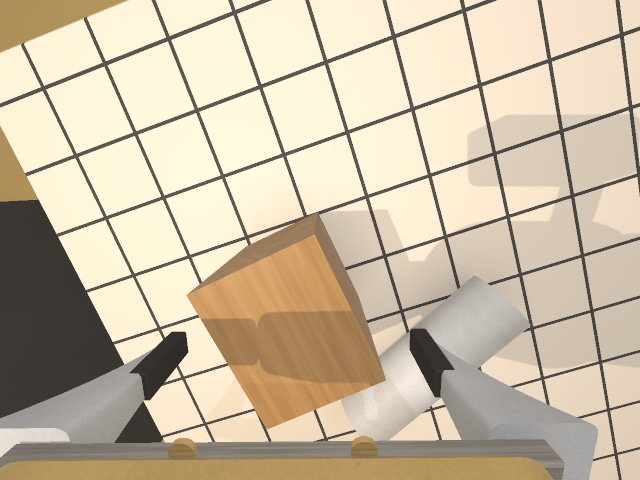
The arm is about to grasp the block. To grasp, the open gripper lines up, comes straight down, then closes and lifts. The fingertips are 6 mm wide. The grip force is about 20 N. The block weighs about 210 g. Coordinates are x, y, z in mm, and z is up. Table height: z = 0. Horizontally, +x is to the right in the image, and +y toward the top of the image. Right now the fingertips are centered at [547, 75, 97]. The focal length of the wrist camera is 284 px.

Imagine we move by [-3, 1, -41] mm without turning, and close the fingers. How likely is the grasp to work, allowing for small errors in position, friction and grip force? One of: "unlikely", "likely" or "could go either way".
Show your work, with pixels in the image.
Open fingertips: [217, 298] and [379, 295]
Their height above the table: 56 mm
Way in: clear.
The fingers overlap it by 34 mm from their tips.
Width at the pads: 64 mm
Once gripped, the pads press on it about 25° from head-on.
Weight: about 210 g
Center of mass: [298, 296], 4 mm horizontally from the middle of where it's gripped
The pads can hold that.
Answer: likely

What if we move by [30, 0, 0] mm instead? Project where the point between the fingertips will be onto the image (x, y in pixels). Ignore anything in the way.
[376, 340]

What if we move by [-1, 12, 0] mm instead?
[295, 311]

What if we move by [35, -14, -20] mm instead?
[379, 344]

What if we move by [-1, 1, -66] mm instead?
[306, 279]
